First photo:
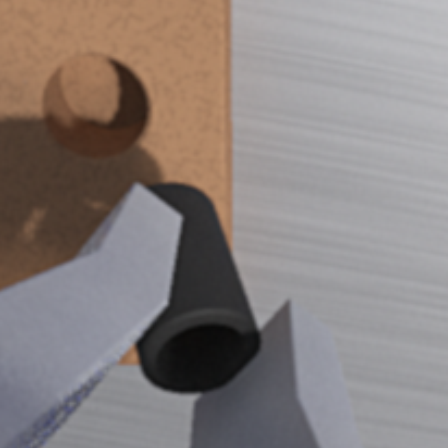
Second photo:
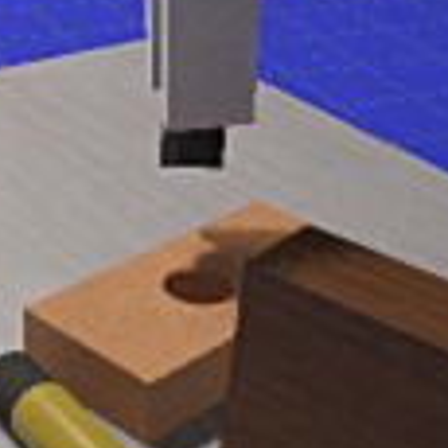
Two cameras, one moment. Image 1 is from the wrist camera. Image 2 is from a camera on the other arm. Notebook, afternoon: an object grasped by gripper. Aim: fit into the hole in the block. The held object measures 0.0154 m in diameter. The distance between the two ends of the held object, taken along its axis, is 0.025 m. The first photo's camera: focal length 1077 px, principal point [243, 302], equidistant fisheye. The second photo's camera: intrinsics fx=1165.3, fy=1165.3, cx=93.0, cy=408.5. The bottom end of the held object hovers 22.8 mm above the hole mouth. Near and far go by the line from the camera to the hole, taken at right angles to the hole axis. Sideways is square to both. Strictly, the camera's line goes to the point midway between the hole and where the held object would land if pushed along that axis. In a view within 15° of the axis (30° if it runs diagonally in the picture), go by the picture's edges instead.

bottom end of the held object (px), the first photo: [163, 225]
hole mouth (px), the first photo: [93, 109]
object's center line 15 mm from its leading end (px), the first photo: [185, 301]
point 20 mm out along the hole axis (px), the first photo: [66, 154]
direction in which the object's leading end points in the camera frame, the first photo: [-0.24, -0.70, 0.67]
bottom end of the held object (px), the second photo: [191, 167]
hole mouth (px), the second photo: [199, 285]
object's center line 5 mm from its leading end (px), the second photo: [192, 146]
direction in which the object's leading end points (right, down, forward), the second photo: [-0.03, 0.98, 0.21]
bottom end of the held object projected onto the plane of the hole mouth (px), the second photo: [183, 252]
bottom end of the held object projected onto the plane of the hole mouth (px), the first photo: [181, 165]
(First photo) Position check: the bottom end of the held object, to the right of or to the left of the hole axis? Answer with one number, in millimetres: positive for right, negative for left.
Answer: 16
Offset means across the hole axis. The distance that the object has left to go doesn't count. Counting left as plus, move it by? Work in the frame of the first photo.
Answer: 16 mm
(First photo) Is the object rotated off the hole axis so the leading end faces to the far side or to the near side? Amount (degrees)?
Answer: 9 degrees to the near side
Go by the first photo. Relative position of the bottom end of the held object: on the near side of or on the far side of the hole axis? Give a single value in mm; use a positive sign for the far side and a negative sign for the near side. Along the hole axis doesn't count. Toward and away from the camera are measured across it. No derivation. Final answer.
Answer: 3
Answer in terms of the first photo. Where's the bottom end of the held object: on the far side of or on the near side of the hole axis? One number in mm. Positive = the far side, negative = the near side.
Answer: 3
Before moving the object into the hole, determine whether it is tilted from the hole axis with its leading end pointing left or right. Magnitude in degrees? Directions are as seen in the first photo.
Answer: 23 degrees left
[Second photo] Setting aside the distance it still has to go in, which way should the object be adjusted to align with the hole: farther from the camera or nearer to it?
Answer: Nearer
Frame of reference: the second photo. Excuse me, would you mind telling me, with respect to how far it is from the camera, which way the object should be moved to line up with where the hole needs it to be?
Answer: Nearer the camera
